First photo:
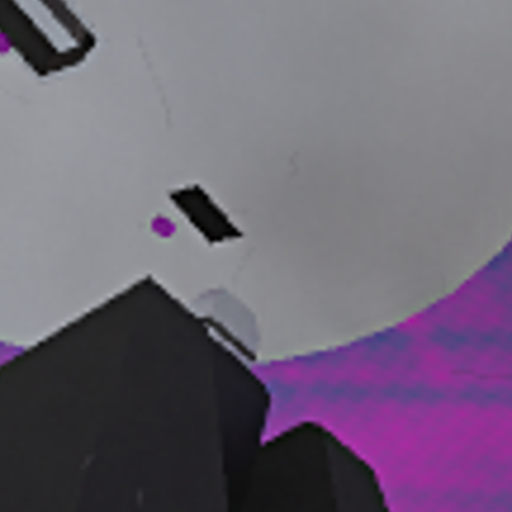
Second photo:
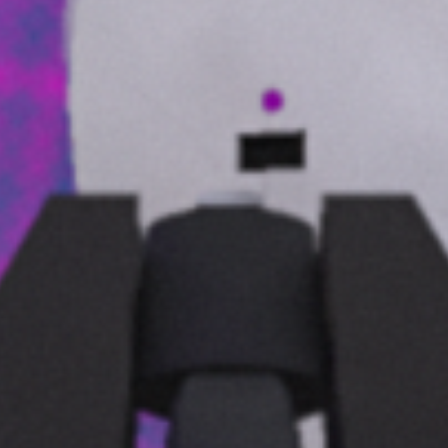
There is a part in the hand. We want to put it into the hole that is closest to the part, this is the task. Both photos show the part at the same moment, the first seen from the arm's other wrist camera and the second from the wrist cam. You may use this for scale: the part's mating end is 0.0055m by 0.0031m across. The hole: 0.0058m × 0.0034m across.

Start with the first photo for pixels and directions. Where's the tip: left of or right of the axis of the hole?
Right

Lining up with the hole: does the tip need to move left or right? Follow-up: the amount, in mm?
4.6 mm left

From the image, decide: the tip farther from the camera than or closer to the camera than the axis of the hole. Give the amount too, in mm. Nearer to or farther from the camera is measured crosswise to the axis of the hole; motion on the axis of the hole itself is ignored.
1.2 mm farther

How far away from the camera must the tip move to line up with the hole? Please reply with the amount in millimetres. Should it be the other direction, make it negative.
-1.2

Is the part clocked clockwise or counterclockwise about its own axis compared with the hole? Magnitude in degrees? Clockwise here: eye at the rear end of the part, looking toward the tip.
0°
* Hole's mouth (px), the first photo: (204, 214)
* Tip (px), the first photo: (229, 302)
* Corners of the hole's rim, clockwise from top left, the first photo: (168, 194), (198, 186), (241, 235), (210, 242)
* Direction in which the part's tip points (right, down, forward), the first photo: [0.28, -0.68, 0.67]
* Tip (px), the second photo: (229, 203)
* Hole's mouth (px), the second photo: (271, 151)
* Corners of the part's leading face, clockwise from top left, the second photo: (206, 191), (252, 191), (252, 216), (206, 216)
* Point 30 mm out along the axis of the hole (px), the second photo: (346, 347)
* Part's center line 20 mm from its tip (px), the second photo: (231, 341)
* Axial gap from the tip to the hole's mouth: 5.5 mm
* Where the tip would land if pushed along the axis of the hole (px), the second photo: (220, 173)
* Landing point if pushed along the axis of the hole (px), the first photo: (252, 248)

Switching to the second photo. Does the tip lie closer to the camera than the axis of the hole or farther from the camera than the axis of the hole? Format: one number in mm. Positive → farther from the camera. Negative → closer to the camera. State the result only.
+0.3
